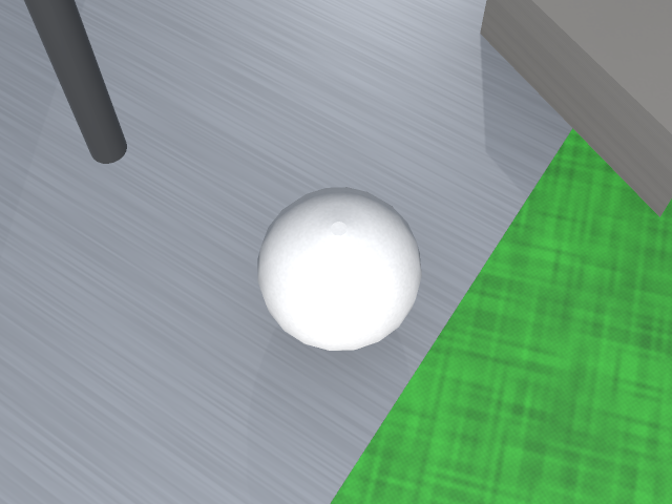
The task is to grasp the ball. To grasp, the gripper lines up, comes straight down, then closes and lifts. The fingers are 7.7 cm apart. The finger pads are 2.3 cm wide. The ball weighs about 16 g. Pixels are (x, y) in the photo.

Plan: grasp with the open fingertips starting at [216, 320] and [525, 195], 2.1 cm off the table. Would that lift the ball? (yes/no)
yes
